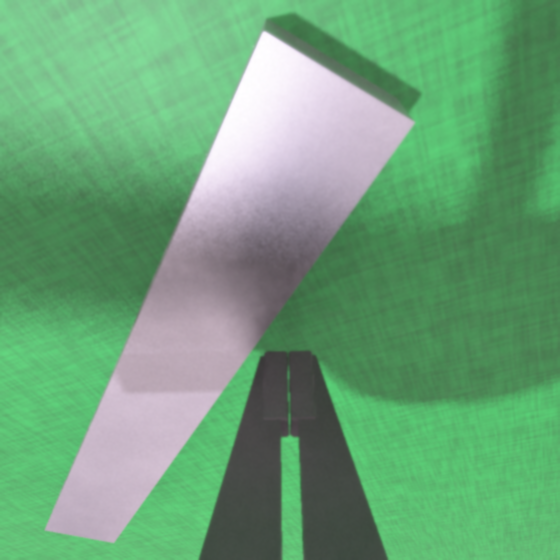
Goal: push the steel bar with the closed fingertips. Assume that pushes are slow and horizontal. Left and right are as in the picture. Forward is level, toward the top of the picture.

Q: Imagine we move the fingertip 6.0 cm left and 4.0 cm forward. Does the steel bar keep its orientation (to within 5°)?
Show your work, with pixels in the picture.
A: The push goes from (288, 359) to (36, 246).
In the picture, it goes mostly left.
The center of mass is at (158, 390). Projected to the push's height, it's at (156, 398).
The push's line passes above the center of mass.
Pushing left, above the center of mass, turns it counterclockwise.
Answer: No

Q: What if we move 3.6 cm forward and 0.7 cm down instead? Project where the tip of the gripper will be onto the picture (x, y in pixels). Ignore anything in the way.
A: (289, 246)

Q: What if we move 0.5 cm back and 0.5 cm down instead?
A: (287, 358)
